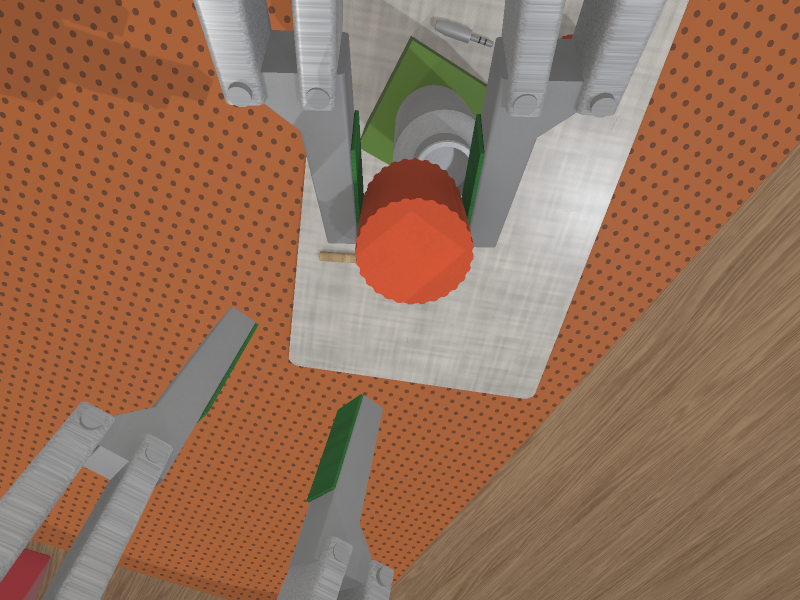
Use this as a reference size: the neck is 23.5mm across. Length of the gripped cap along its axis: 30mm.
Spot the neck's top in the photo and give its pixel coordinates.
(446, 174)
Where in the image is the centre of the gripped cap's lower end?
(412, 207)
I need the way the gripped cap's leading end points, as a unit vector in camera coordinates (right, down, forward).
[0.00, -0.53, 0.85]
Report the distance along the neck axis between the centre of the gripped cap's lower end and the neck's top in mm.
38.2 mm
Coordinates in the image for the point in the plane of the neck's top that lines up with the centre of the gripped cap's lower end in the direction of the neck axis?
(410, 171)
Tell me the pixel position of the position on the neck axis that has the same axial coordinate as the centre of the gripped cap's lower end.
(455, 210)
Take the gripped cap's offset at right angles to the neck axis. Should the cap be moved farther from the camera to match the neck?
Yes
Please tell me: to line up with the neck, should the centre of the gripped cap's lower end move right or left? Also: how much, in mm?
right, 12.1 mm
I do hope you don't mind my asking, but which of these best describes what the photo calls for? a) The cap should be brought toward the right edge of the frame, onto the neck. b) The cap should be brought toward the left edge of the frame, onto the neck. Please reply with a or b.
a
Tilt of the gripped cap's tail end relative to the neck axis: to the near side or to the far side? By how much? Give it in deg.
far side, 3°
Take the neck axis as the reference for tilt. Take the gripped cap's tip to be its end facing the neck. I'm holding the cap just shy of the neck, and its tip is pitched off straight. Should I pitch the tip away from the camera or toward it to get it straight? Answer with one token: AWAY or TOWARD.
AWAY
